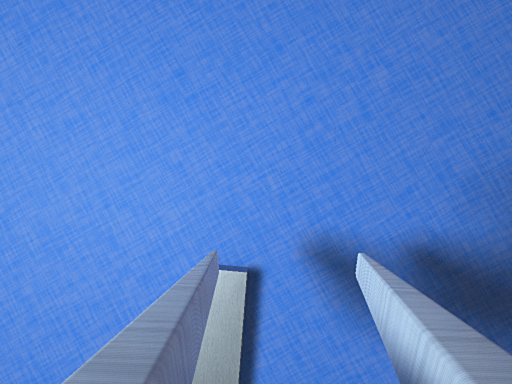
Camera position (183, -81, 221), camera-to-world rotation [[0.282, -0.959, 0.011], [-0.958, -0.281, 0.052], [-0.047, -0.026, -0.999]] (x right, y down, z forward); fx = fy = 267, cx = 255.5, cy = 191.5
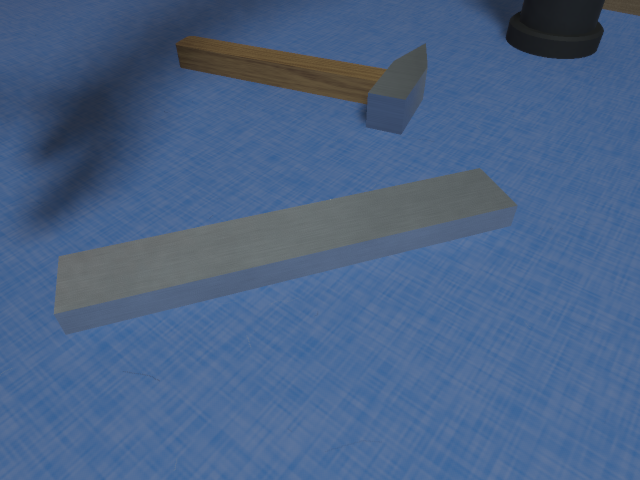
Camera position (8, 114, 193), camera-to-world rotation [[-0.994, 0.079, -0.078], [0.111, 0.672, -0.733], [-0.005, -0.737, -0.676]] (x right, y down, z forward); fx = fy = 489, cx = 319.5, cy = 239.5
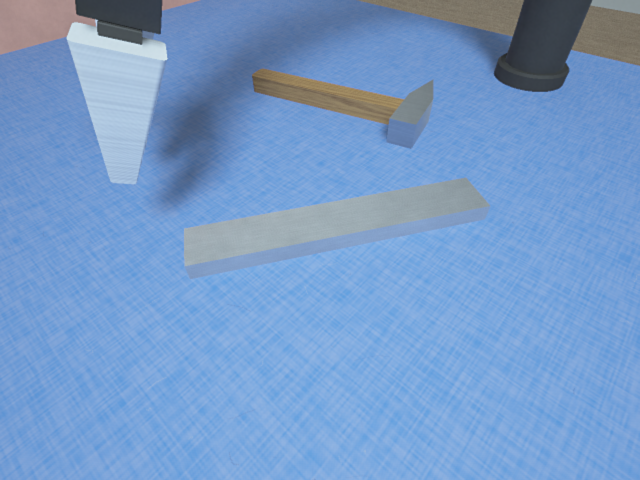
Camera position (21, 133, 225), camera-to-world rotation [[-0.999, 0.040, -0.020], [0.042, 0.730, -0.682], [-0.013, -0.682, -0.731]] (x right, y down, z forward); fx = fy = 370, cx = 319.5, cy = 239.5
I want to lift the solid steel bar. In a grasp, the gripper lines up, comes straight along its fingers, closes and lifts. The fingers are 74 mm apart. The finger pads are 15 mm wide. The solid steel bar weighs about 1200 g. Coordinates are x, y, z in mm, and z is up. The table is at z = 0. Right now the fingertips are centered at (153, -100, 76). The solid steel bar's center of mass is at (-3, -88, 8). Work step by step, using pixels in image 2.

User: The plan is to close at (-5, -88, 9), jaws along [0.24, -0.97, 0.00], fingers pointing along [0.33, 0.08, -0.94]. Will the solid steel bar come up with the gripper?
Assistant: Open fingertips: (285, 199) and (329, 283)
Their height above the table: 9 mm
Way in: clear.
The fingers overlap it by 10 mm from their tips.
Width at the pads: 40 mm
Once gripped, the pads press on it head-on.
Weight: about 1200 g
Center of mass: (301, 240)
The pads can hold that.
Answer: Yes
